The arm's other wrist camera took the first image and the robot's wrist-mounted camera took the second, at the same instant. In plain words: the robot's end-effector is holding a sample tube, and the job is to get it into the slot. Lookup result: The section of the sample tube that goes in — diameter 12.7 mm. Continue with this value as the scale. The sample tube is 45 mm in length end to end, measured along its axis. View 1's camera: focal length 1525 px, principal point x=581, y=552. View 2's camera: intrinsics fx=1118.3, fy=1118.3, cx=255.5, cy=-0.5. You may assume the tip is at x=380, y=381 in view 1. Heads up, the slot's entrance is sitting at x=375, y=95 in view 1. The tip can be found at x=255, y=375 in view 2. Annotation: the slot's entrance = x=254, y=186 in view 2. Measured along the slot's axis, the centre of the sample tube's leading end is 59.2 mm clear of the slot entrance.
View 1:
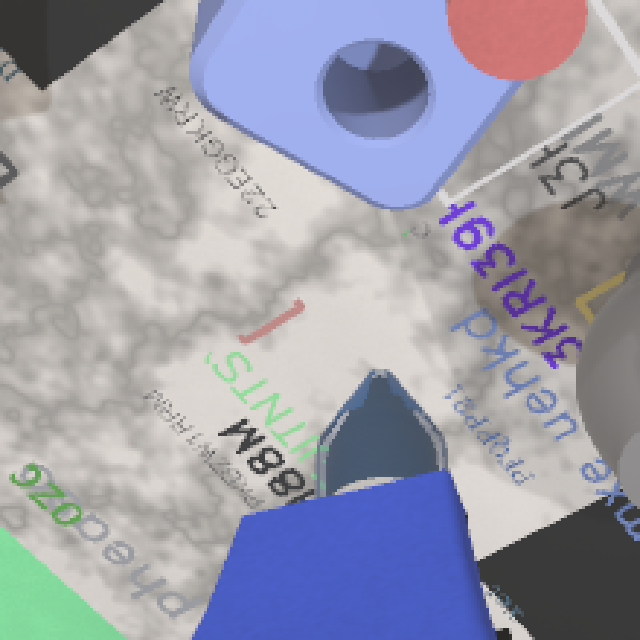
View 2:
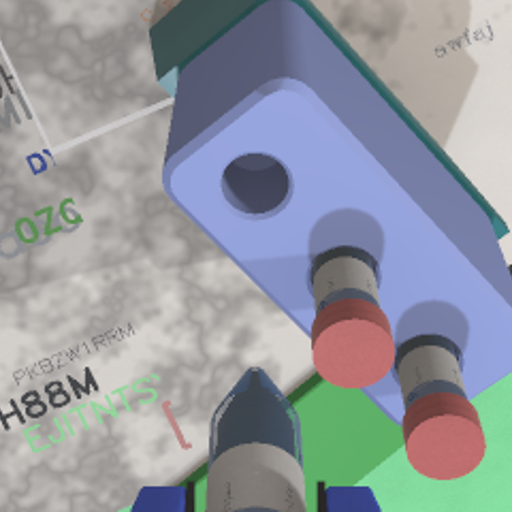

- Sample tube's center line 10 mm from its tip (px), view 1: x=382, y=445
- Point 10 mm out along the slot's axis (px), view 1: x=377, y=135
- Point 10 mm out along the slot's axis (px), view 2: x=254, y=211
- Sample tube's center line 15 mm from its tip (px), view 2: x=255, y=446
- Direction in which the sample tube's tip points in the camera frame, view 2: [0.00, -0.33, 0.94]
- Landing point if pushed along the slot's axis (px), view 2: x=255, y=184
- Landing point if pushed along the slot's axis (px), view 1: x=373, y=95
